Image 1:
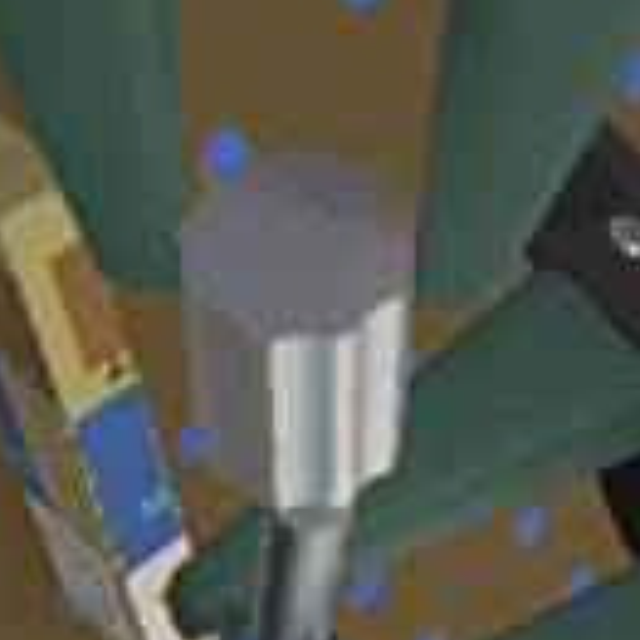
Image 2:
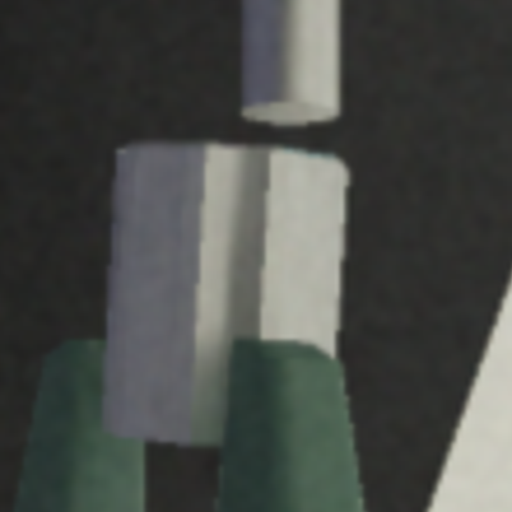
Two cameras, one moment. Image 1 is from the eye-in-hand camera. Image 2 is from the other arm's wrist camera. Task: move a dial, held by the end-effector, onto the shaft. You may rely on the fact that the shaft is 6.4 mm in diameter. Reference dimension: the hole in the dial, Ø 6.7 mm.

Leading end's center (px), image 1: (301, 423)
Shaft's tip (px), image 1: (311, 494)
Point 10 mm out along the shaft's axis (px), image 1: (324, 412)
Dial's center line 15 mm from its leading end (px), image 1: (298, 282)
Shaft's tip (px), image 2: (289, 113)
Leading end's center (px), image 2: (233, 155)
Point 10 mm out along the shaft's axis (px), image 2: (289, 263)
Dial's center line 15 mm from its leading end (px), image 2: (219, 383)
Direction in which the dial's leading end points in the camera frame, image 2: [0.06, -0.99, -0.08]
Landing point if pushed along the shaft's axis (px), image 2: (233, 107)
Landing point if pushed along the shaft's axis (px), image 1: (297, 449)
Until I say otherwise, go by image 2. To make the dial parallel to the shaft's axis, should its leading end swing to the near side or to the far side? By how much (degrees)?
Far side, 5°
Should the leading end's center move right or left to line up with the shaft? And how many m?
Right, 0.0037 m
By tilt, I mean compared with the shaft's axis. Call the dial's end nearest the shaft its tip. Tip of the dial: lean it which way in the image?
Left
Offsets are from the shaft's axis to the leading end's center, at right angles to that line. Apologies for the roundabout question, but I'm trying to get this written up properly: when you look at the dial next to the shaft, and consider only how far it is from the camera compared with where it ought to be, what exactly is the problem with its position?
It's too close to the camera
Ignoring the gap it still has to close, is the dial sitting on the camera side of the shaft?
Yes
